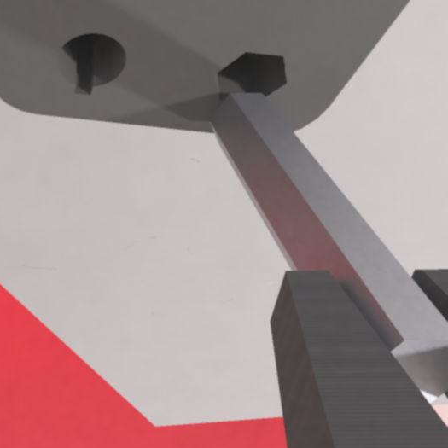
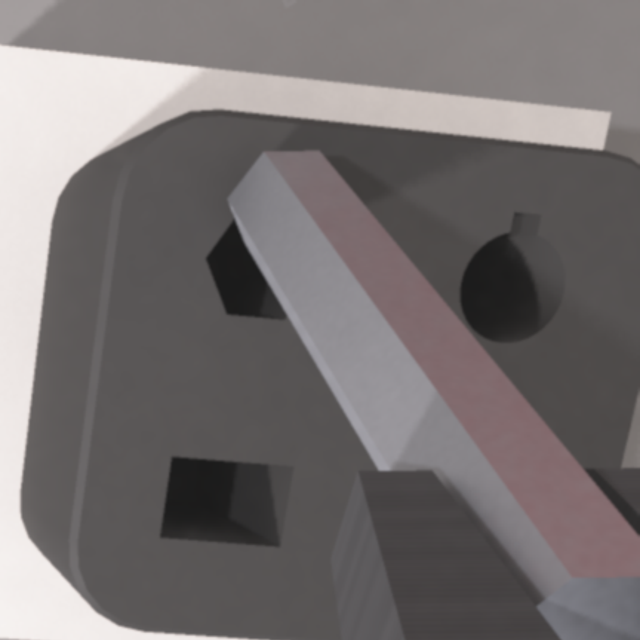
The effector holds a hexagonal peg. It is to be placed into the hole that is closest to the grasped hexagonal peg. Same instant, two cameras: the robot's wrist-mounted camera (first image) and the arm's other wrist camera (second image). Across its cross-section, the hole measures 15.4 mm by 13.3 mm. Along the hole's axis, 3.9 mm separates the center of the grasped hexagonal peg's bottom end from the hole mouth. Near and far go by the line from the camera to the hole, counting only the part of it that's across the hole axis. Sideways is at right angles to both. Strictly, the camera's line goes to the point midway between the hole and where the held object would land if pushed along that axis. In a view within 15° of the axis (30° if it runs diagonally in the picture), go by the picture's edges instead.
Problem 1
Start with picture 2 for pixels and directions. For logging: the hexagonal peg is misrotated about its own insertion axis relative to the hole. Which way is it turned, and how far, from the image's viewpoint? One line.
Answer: counterclockwise 7 degrees
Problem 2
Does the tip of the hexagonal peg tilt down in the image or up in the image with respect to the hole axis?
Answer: up
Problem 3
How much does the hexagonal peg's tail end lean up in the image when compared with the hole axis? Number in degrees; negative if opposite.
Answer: -26
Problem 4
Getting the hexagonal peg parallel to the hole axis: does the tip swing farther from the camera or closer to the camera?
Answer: closer
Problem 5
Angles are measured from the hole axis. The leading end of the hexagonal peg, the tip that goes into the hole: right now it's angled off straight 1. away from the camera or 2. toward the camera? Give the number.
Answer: 1
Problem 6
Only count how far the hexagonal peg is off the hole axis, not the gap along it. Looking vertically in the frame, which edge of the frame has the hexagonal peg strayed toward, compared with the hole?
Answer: The top edge
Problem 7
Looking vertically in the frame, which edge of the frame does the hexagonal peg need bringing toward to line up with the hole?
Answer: The bottom edge
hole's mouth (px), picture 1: (250, 79)
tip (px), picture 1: (240, 119)
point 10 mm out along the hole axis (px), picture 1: (255, 117)
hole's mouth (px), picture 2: (264, 263)
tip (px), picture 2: (281, 198)
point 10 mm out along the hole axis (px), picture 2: (296, 261)
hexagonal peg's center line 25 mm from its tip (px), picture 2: (345, 290)
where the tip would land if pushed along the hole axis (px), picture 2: (268, 201)
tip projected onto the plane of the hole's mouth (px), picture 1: (238, 105)
